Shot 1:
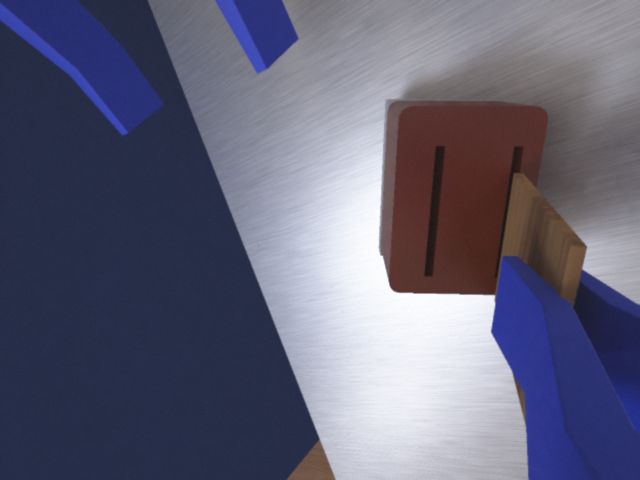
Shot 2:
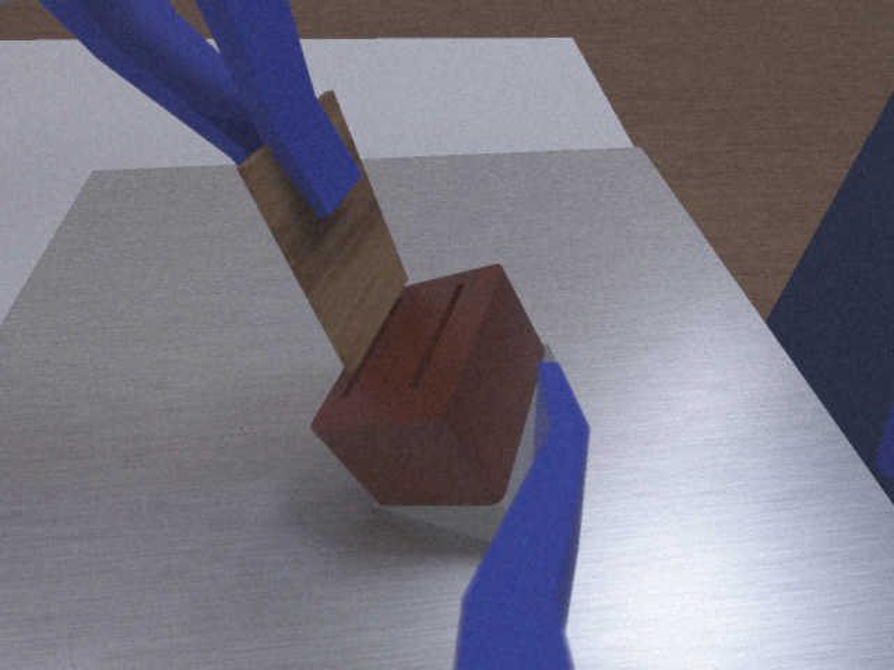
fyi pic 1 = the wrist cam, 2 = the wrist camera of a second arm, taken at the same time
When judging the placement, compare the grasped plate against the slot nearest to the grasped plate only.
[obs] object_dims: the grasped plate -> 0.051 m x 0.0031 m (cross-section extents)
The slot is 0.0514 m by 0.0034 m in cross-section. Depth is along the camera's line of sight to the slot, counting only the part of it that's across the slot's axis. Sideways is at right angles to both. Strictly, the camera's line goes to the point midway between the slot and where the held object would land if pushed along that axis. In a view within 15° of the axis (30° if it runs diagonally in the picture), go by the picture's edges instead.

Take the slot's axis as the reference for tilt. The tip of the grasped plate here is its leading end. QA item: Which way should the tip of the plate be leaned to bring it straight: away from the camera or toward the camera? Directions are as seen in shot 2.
The tip should be leaned 8° toward the camera.

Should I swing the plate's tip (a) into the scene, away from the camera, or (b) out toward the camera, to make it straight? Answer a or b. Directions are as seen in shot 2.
b

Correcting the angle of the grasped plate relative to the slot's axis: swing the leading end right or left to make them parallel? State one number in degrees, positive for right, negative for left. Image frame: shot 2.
8

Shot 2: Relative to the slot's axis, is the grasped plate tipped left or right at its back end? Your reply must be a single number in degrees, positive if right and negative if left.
8

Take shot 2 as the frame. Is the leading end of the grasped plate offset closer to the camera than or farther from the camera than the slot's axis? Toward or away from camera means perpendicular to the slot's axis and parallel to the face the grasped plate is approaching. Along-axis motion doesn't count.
Farther

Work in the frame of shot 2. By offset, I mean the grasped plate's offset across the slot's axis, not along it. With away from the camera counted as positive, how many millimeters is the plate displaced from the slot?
6.6 mm

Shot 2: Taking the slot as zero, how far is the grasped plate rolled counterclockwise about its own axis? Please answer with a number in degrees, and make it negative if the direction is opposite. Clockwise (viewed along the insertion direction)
0
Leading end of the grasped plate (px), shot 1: (507, 240)
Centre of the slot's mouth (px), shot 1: (508, 215)
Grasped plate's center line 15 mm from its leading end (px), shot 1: (514, 254)
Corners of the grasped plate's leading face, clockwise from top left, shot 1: (513, 172), (523, 173), (502, 300), (494, 299)
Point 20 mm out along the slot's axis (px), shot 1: (529, 233)
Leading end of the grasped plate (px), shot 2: (380, 322)
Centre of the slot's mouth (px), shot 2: (374, 343)
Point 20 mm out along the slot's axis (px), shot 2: (343, 300)
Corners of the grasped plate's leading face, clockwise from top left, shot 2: (401, 280), (408, 279), (354, 372), (346, 372)
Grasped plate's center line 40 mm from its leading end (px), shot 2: (336, 227)
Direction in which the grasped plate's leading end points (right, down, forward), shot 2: [0.28, 0.74, 0.61]
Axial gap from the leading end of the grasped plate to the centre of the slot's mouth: 2.3 mm
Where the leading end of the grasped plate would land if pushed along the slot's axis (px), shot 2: (383, 327)
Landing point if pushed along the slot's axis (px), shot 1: (505, 238)

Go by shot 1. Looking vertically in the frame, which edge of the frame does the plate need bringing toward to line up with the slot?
The top edge

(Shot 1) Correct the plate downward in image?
No
